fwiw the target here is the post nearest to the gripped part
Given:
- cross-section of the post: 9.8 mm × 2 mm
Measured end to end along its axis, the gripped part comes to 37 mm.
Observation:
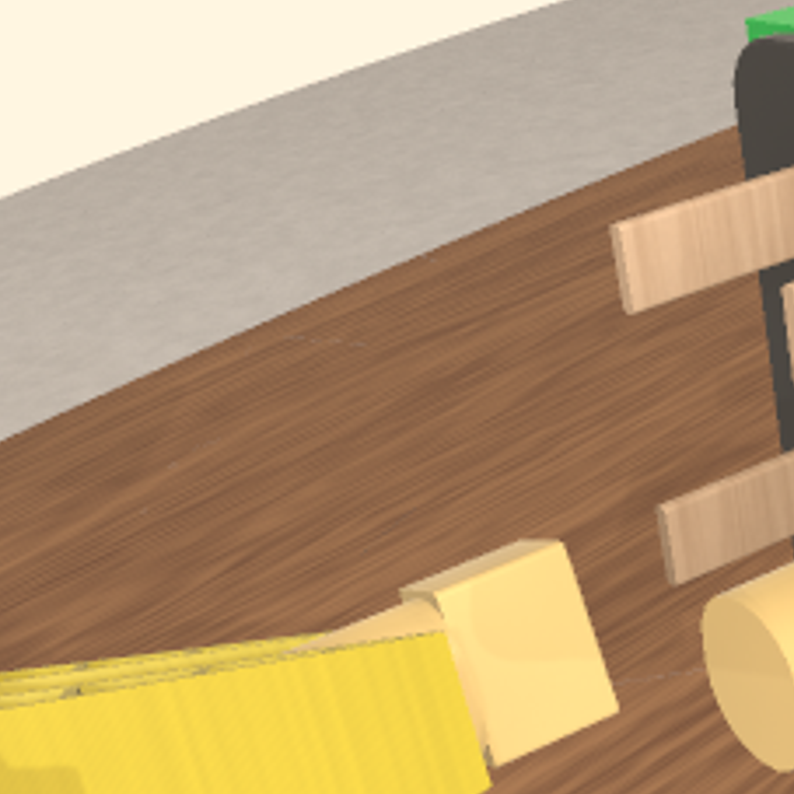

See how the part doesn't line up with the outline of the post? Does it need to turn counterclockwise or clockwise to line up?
clockwise

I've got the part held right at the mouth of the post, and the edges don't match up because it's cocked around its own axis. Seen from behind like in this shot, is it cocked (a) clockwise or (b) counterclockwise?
b

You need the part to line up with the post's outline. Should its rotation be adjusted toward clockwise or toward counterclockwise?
It should be adjusted toward clockwise.

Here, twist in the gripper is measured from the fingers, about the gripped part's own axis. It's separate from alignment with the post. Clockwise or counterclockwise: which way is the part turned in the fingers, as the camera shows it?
clockwise

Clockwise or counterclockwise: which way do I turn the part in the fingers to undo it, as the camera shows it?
counterclockwise

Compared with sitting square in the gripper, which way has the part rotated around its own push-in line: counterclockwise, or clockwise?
It has rotated clockwise, by 4 degrees.

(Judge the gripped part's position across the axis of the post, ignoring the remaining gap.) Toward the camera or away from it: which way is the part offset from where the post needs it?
Away

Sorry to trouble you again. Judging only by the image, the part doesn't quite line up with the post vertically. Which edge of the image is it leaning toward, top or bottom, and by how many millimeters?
Bottom, 3.7 mm

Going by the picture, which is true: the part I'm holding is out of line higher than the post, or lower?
lower
